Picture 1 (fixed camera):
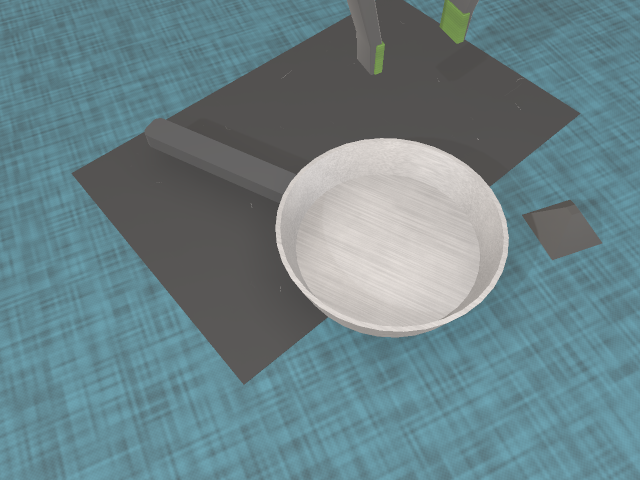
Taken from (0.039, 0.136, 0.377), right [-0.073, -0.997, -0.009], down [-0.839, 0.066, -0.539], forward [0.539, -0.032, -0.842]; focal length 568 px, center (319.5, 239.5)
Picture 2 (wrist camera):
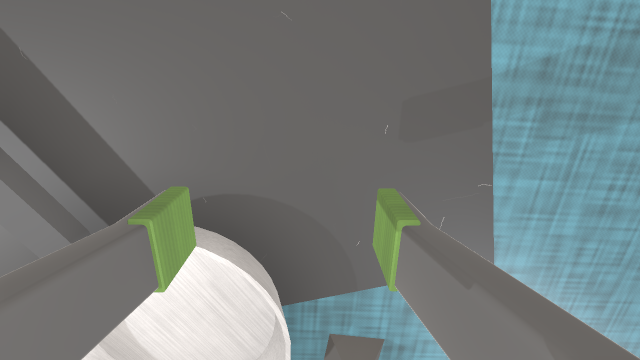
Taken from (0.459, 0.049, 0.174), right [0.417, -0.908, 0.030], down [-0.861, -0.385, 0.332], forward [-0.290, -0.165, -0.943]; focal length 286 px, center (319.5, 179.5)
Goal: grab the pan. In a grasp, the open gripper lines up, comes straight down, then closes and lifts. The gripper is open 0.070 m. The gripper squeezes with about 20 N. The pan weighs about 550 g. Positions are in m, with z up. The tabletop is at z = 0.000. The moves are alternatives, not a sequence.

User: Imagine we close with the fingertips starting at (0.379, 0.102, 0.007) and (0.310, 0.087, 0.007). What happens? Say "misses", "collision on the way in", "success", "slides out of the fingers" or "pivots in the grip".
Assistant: pivots in the grip

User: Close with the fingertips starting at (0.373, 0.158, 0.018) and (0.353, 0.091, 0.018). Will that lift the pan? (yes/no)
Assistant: no
